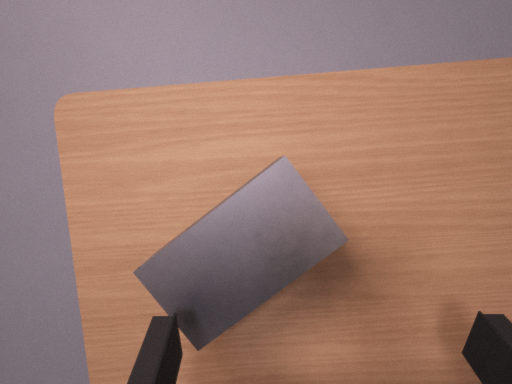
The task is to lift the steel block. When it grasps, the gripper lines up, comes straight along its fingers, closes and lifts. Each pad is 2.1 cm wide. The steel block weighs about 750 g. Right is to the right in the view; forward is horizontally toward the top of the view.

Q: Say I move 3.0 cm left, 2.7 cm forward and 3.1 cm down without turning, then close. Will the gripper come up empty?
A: No
